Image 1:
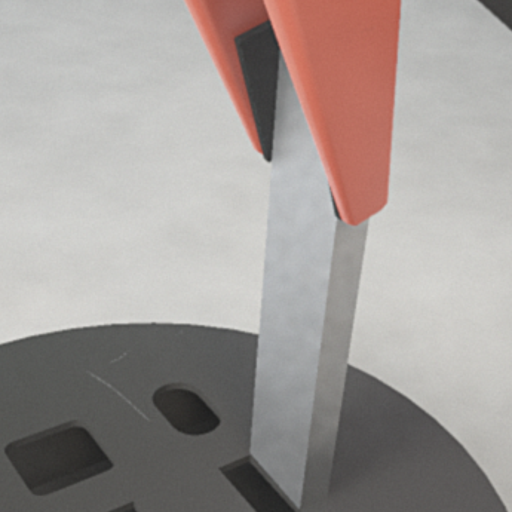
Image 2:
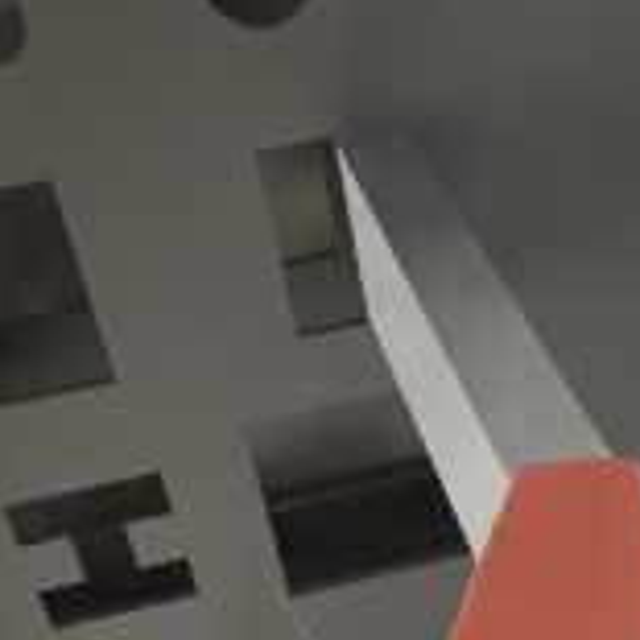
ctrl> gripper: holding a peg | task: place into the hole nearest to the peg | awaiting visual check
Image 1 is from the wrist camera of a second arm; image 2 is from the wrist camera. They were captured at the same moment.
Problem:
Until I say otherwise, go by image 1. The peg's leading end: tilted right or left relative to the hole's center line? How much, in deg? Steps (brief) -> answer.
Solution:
Leading end at (287, 474)
50 mm back along its center line: (303, 332)
If it were straight, that would be at (299, 328)
The difference has a component of 4.7 px right
At about 4.08 px/mm, that's 4.7 / 4.08 = 1.2 mm
Its back end leans asin(1.2 / 50) = 1° that way, so its leading end points left
Final answer: Left, 1°

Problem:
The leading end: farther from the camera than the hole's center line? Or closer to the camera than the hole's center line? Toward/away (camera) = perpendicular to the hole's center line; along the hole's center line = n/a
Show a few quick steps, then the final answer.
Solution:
Image 1: leading end at (287, 474), hole at (259, 489)
Image 2: leading end at (386, 226), hole at (316, 241)
Let g be the gap along the axis, d the offset away from image 1's camera, and s the offset to the right in image 1
s ≈ 7.5 mm
In image 1 it looks 4.6 mm out along the axis: 0.7 g + 0.71 d - 0.01 s = 4.6
In image 2 it looks 1.6 mm out along the axis: 0.36 g - 0.63 d + 0.69 s = 1.6
Solving: g = 0.6 mm, d = 6.0 mm
Final answer: Farther

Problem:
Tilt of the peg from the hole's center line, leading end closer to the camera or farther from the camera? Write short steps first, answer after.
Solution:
Leading end at (287, 474)
50 mm back along its center line: (303, 332)
If it were straight, that would be at (299, 328)
The difference has a component of 3.3 px closer to the camera
At about 2.39 px/mm, that's 3.3 / 2.39 = 1.4 mm
Its back end leans asin(1.4 / 50) = 2° that way, so its leading end points farther from the camera
Final answer: Farther

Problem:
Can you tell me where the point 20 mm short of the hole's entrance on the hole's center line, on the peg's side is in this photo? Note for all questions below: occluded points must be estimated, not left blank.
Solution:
(262, 435)

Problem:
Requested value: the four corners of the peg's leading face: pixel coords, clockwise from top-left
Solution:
(250, 452), (276, 441), (327, 496), (299, 509)

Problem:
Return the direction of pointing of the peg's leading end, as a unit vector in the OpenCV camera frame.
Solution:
[-0.11, 0.77, 0.63]

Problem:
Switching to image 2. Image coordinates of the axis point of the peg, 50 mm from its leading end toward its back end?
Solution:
(477, 401)

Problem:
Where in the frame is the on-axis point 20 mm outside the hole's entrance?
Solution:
(340, 298)

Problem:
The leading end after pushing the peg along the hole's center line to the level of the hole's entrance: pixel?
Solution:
(385, 225)

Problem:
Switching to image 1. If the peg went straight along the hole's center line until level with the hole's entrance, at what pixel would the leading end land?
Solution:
(287, 475)
